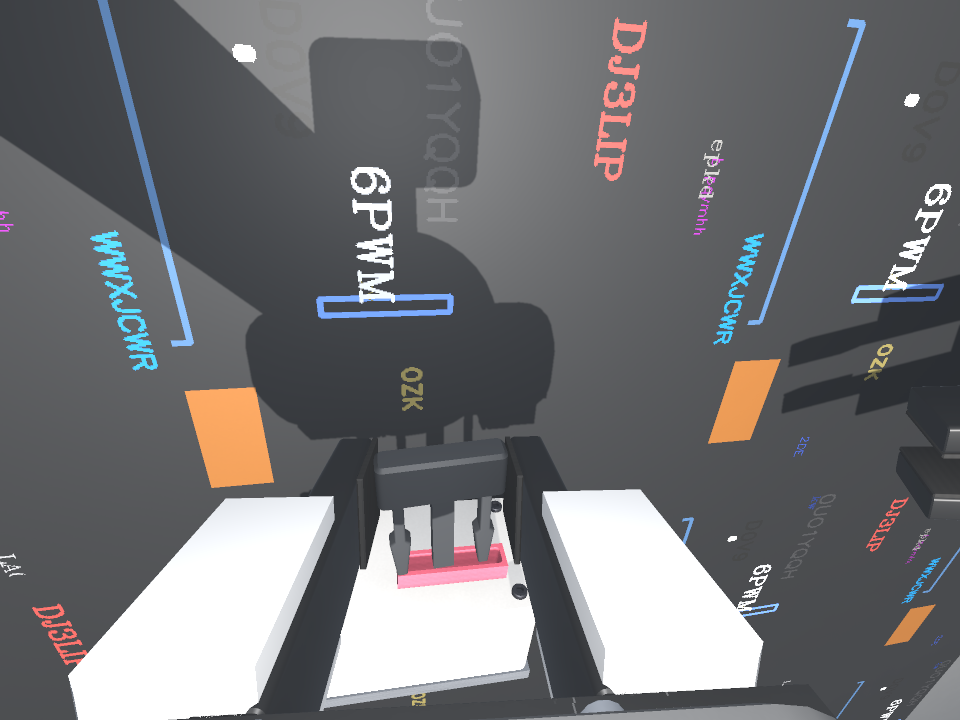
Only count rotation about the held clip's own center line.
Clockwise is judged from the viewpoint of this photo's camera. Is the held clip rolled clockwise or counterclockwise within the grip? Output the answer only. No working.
Counterclockwise
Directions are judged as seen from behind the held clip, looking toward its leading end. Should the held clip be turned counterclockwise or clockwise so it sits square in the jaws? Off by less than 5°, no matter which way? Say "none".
Clockwise
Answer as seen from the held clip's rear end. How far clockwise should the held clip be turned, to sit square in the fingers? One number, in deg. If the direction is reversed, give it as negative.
9
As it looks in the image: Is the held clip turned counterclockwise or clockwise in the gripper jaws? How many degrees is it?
Counterclockwise, 9°
